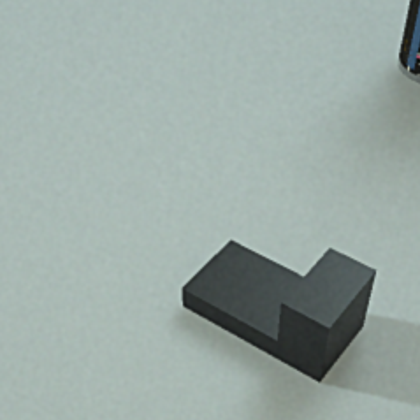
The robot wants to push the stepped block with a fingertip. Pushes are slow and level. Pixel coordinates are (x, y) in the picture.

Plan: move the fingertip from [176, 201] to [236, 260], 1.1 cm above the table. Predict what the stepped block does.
It slides along with almost no turn.
